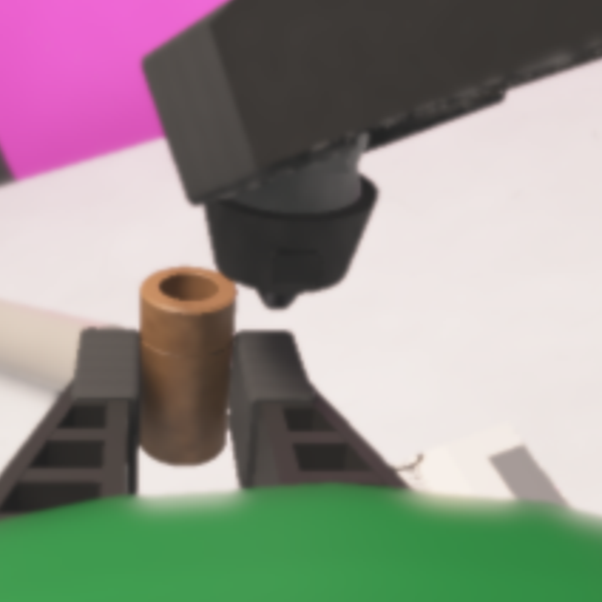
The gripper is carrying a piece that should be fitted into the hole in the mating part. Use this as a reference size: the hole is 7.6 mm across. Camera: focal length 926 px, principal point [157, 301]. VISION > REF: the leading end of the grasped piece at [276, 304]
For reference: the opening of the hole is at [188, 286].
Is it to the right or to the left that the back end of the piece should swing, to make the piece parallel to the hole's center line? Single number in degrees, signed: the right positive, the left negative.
0

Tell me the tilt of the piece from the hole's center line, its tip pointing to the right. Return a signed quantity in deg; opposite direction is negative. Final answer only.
0

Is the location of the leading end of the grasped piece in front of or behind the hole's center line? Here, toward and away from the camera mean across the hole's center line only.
in front

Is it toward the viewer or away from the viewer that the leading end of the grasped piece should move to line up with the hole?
away

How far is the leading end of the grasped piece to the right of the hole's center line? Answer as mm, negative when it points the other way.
10.7

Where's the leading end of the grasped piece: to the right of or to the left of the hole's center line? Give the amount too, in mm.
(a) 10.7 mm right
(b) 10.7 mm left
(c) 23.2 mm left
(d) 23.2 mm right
a

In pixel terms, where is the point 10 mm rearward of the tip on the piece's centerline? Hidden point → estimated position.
[283, 226]

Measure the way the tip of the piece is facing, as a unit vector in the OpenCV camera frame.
[-0.02, 0.88, 0.48]

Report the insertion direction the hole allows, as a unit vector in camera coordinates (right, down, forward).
[-0.02, 0.88, 0.48]

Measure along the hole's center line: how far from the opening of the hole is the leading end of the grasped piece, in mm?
2.0 mm

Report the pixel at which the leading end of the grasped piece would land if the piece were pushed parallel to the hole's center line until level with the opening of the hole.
[274, 319]

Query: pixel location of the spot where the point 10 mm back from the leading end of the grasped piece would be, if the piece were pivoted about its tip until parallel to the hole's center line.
[283, 226]

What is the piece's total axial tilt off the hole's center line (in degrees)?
0°
